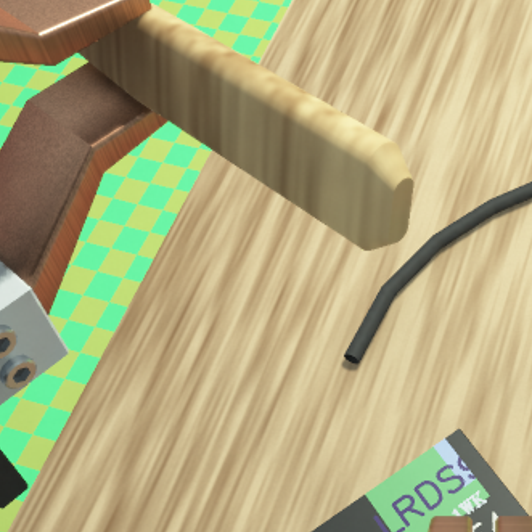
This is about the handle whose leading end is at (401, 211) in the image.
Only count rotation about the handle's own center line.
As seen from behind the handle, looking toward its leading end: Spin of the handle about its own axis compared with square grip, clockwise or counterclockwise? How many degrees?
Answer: Counterclockwise, 19°
